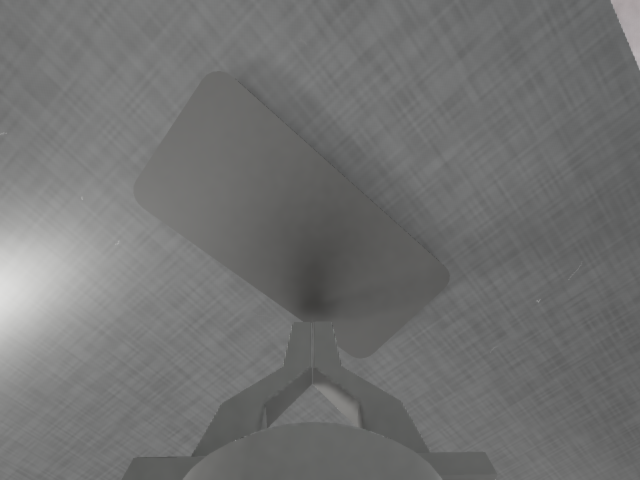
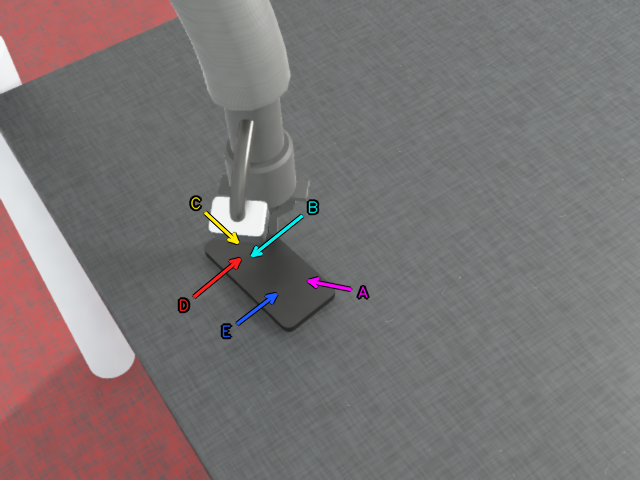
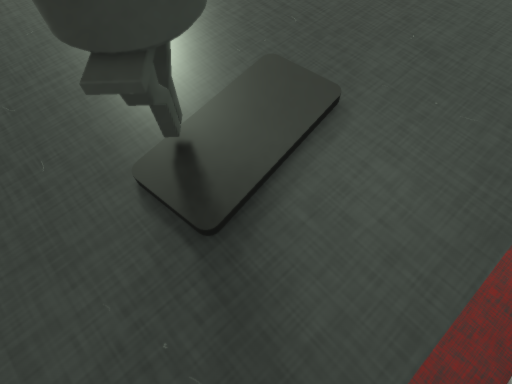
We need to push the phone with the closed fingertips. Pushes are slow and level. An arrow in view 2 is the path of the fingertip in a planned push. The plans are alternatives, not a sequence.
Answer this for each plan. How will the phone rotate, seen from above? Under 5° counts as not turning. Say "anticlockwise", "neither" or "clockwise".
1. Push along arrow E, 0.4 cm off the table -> anticlockwise
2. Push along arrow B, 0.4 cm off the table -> anticlockwise
